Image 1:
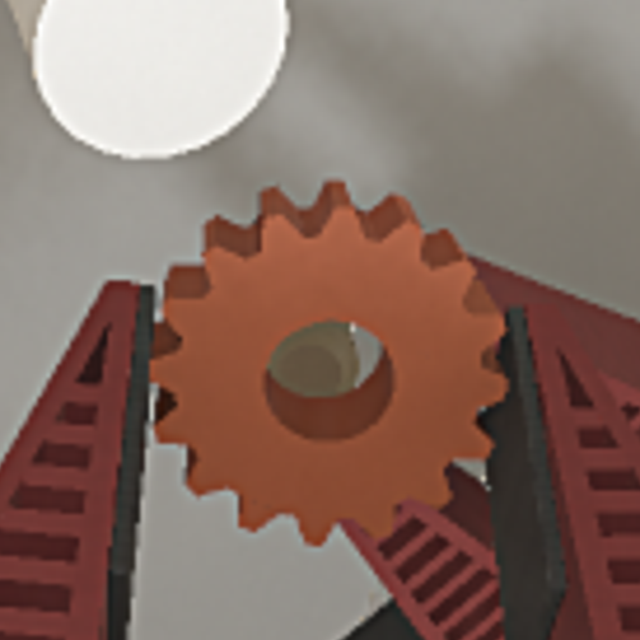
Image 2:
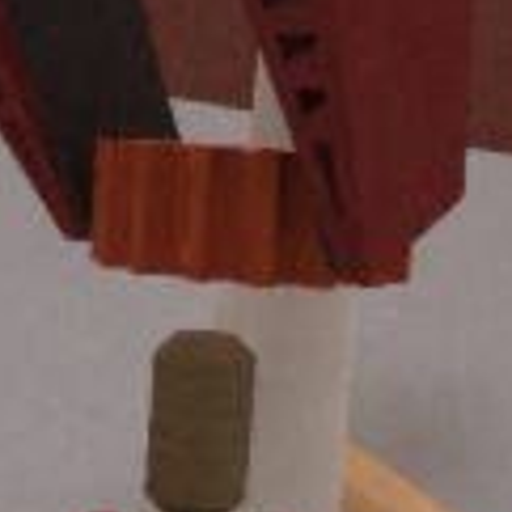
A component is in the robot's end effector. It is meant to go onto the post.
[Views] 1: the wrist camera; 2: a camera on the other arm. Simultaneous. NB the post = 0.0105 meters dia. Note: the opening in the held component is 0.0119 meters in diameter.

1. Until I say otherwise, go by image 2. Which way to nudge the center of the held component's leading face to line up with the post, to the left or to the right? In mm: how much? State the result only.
left, 4 mm
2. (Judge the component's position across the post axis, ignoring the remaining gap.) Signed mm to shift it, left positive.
4 mm
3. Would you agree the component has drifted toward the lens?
No
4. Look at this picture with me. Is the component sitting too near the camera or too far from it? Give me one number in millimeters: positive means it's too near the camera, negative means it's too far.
-4 mm
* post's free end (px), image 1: (309, 374)
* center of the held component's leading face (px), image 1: (321, 342)
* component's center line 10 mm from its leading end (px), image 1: (327, 373)
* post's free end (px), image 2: (206, 334)
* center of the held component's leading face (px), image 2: (250, 269)
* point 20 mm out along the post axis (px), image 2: (219, 137)
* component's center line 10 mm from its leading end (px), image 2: (256, 173)
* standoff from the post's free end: 7 mm
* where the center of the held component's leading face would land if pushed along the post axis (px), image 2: (246, 331)
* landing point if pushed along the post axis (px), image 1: (317, 323)
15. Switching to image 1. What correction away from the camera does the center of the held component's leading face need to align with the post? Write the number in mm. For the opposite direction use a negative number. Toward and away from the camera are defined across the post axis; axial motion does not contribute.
5
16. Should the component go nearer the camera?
No
